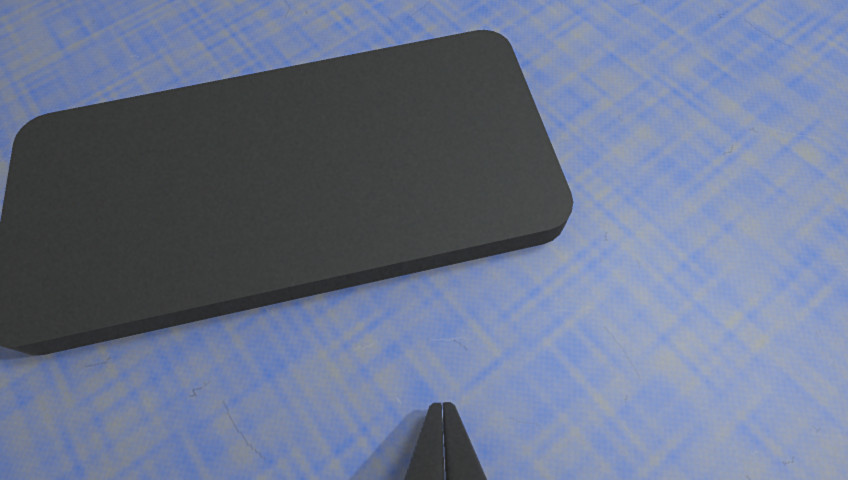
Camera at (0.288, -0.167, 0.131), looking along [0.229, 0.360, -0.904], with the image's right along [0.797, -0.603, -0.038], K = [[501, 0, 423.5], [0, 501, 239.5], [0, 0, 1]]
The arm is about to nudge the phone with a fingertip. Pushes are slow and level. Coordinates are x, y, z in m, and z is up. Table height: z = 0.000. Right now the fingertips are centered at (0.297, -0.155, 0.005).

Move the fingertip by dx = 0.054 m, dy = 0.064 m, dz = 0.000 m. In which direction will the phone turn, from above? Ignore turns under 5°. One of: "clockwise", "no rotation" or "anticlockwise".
anticlockwise

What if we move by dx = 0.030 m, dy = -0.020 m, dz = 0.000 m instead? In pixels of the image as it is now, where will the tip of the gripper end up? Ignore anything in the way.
(592, 396)

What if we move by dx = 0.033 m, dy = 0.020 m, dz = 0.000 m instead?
(494, 269)

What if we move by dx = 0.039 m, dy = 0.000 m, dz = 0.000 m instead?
(562, 312)

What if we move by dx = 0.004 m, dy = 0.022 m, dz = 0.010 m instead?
(397, 318)
